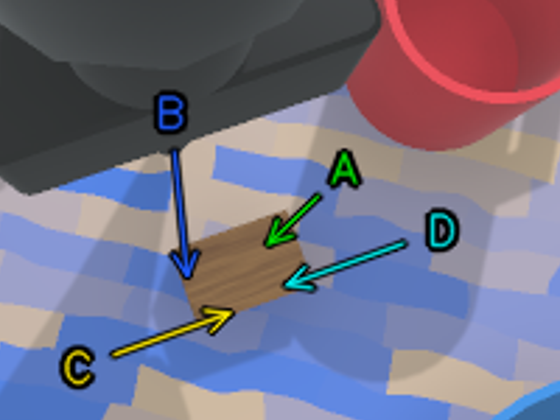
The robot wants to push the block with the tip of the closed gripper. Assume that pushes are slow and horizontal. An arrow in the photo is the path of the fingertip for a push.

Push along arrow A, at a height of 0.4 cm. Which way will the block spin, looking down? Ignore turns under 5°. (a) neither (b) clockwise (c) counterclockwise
a
